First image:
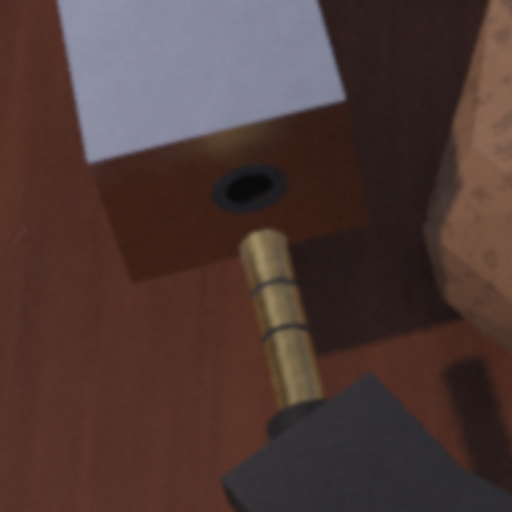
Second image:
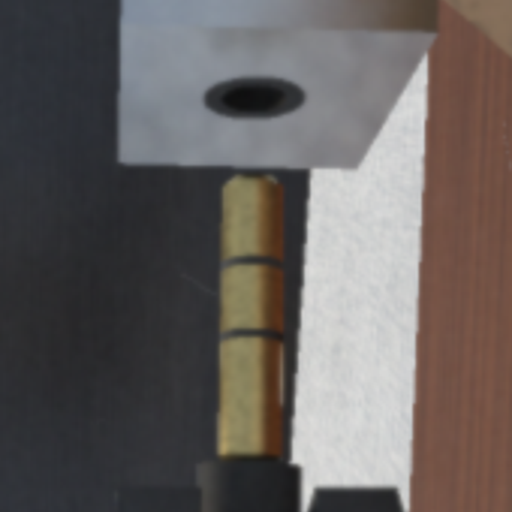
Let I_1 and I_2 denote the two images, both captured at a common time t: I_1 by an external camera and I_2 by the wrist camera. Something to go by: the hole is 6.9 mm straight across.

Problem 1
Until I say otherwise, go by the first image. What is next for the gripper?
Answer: It's lined up and straight, so guide it straight in.
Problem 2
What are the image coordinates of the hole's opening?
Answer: (249, 188)
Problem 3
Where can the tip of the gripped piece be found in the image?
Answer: (261, 239)
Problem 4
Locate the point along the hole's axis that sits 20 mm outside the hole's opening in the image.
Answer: (277, 303)
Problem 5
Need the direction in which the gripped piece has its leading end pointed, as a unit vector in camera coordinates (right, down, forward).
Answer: [-0.27, -0.74, 0.61]
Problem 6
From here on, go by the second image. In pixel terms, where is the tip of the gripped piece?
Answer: (253, 180)
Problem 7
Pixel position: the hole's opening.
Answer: (254, 98)
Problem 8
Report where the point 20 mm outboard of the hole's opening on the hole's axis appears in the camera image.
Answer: (252, 281)
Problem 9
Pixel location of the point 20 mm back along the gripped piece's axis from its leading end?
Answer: (251, 368)
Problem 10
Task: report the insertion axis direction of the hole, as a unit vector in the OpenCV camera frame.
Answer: [0.03, -0.99, 0.17]
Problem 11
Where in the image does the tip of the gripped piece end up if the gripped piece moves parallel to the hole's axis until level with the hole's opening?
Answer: (253, 98)
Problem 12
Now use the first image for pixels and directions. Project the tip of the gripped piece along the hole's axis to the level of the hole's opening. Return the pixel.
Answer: (249, 189)
